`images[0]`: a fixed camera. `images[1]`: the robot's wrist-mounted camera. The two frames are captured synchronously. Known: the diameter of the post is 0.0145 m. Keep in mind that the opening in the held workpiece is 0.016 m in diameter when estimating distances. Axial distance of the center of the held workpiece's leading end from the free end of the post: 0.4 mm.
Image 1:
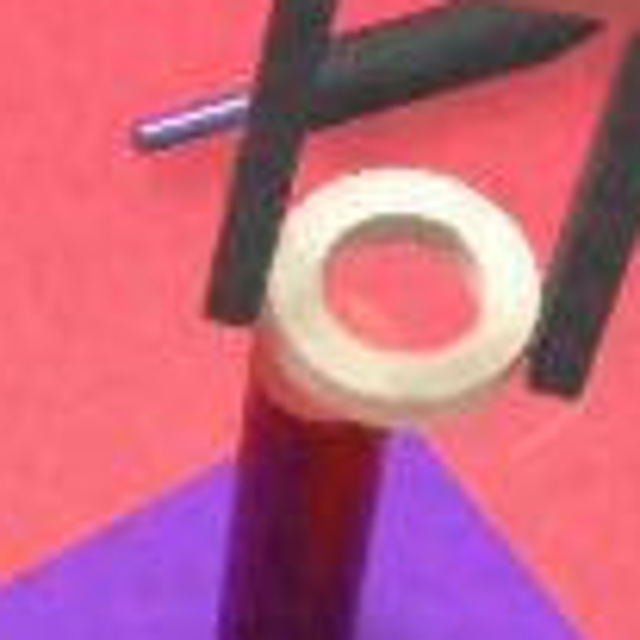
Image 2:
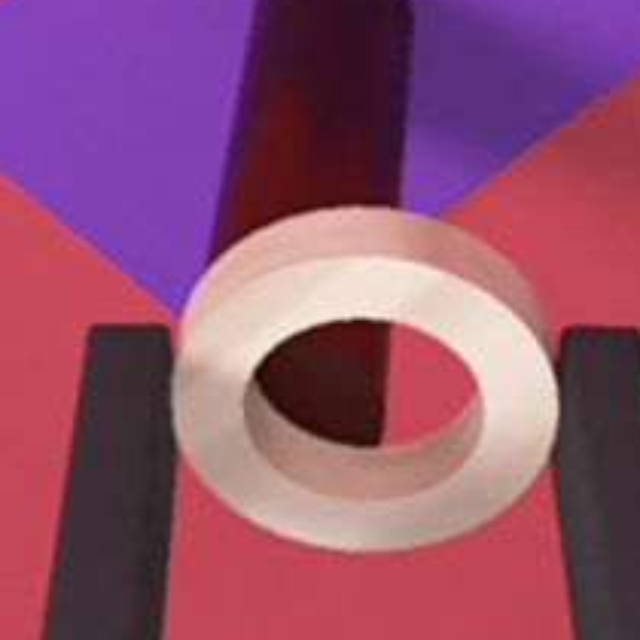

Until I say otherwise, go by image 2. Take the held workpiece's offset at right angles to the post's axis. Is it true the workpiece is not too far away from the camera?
Yes

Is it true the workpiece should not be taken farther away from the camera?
No

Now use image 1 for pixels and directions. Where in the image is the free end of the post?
(326, 355)

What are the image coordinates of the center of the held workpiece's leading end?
(397, 314)

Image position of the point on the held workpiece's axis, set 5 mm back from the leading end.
(403, 285)

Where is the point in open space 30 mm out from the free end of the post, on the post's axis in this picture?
(353, 173)

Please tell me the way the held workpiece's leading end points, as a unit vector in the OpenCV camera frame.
[-0.04, 0.56, 0.83]

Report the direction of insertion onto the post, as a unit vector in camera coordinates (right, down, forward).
[-0.02, 0.56, 0.83]

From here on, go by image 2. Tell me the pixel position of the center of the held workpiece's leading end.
(367, 360)

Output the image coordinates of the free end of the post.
(282, 415)

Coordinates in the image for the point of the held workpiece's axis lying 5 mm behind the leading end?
(364, 408)

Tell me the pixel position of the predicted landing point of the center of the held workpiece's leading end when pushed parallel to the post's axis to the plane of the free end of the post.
(367, 356)

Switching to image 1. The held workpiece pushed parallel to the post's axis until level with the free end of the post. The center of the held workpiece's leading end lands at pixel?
(397, 316)
